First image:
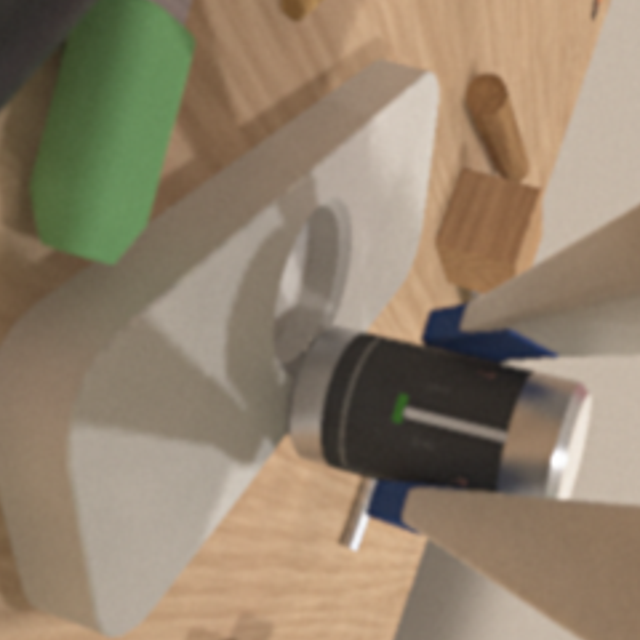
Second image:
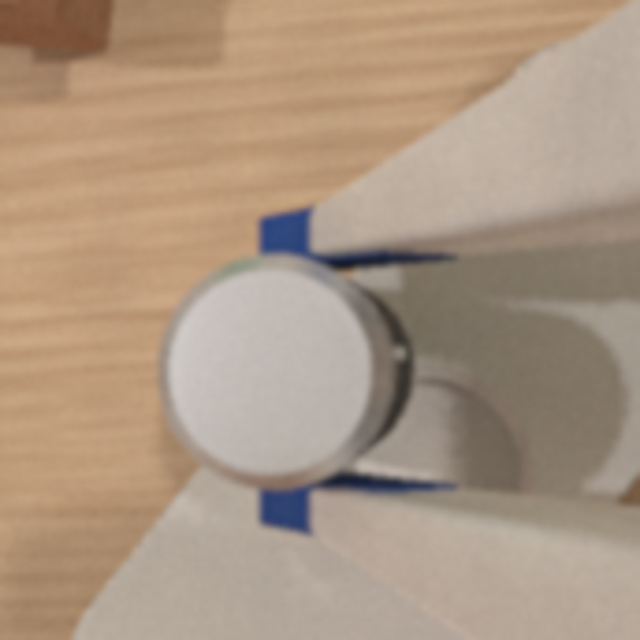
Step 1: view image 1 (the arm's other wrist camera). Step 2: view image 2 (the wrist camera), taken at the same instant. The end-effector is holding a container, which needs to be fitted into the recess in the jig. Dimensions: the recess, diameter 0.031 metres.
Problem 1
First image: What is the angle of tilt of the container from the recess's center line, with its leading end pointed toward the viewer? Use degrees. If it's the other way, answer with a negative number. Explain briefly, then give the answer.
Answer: If it were straight, the container would be seen about 72° from end-on
It's seen about 67° from end-on
Its rear end leans 72 - 67 = 5° toward the viewer, so its leading end points away from the viewer
Answer: -5
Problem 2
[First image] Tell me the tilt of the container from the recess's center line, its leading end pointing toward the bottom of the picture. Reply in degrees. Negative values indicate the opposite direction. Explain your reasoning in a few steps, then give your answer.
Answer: Leading end at (315, 391)
50 mm back along its center line: (553, 451)
If it were straight, that would be at (550, 467)
The difference has a component of 17.0 px toward the top of the picture
At about 5.22 px/mm, that's 17.0 / 5.22 = 3.3 mm
Its rear end leans asin(3.3 / 50) = 4° that way, so its leading end points toward the bottom of the picture
Answer: 4
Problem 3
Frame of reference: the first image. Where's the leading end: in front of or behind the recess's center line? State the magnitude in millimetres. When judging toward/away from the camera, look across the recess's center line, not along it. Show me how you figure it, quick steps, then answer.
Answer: Leading end at (315, 391), recess at (315, 288)
Gap along the axis ≈ 2.5 mm
Pushed straight in, it lands at (303, 387)
Its miss has a component of 17.9 px away from the viewer
Scale that way ≈ 1.68 px/mm
Offset = 17.9 / 1.68 = 10.7 mm
Answer: behind, 10.7 mm
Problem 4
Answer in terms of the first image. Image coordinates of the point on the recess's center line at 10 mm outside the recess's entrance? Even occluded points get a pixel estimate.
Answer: (363, 302)
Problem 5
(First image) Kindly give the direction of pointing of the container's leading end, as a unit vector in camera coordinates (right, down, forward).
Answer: [-0.94, -0.24, 0.26]
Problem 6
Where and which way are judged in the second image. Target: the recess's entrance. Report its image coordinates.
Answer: (422, 474)
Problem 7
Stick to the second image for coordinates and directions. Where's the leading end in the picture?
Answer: (329, 370)
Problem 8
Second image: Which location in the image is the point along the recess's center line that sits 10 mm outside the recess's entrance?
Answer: (412, 477)
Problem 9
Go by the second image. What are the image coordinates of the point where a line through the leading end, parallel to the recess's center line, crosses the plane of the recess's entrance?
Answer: (332, 370)
